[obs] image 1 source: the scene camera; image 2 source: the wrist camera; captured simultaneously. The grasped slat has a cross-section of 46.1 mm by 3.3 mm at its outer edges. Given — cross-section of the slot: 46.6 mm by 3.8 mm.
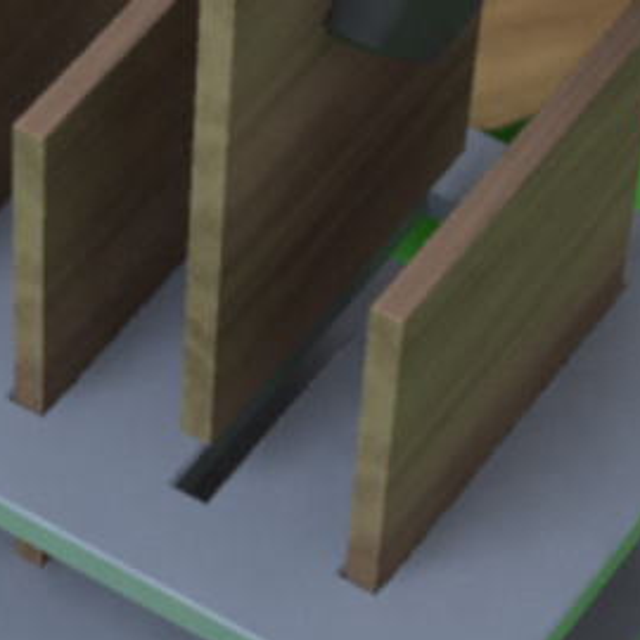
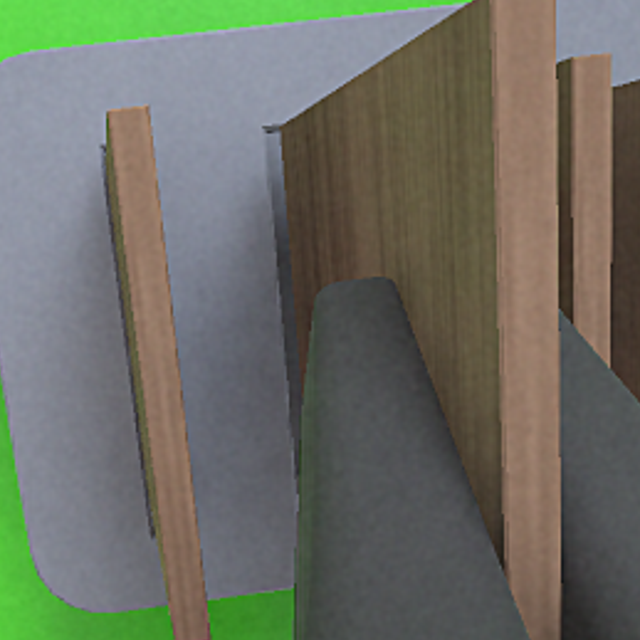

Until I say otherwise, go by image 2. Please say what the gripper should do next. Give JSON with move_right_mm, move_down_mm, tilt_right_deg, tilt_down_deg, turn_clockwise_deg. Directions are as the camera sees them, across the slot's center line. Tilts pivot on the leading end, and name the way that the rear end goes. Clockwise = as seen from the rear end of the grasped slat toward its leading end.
{"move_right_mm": 0.0, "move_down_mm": -0.2, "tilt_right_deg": 0, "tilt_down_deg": 0, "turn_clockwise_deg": 0}
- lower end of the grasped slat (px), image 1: (326, 287)
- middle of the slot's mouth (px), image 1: (321, 339)
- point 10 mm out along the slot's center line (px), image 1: (326, 271)
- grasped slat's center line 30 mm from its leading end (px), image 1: (345, 70)
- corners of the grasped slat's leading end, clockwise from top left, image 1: (436, 137), (464, 151), (209, 447), (179, 431)
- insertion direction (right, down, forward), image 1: [-0.01, 0.61, 0.79]
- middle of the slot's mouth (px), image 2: (299, 331)
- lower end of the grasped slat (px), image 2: (311, 338)
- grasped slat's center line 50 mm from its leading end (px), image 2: (454, 406)
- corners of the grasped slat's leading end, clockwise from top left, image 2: (279, 126), (309, 123), (339, 527), (312, 531)
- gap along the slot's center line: 7.4 mm
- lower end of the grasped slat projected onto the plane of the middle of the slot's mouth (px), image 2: (299, 333)
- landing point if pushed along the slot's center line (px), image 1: (322, 337)
